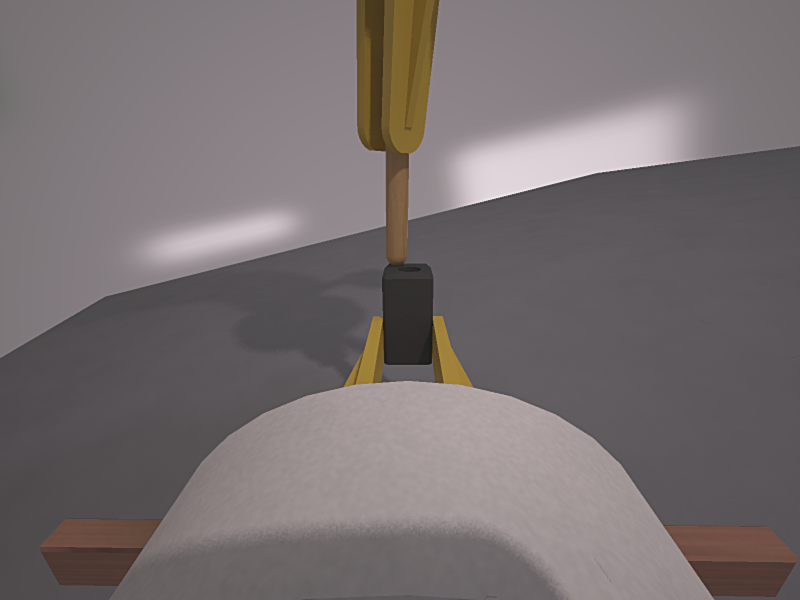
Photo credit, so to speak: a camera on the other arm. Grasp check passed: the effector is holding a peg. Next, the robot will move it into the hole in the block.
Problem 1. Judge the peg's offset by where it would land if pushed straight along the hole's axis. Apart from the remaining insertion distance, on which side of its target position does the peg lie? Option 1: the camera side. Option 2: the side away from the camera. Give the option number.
2

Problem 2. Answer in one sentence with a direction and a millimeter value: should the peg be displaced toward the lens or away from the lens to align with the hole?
It should be displaced 6.5 mm toward the lens.

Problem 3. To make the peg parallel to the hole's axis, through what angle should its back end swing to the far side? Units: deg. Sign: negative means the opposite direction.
+1.4

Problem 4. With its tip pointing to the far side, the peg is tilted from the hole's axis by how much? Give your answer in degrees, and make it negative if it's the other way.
+1.4
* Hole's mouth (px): (409, 269)
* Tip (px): (396, 265)
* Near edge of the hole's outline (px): (409, 272)
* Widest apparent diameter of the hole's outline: 23 px
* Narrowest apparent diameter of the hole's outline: 5 px
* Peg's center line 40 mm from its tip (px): (397, 157)
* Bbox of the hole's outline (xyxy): [398, 266, 421, 271]
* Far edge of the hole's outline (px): (409, 266)
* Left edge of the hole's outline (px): (398, 269)
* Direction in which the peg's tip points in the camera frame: [-0.01, 0.95, 0.32]
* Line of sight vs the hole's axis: 77.1 degrees

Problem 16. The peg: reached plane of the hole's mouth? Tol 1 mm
Yes
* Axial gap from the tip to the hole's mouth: 0.0002 m
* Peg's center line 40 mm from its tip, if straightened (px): (395, 158)
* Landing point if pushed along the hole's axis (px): (396, 265)
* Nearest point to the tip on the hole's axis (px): (409, 268)
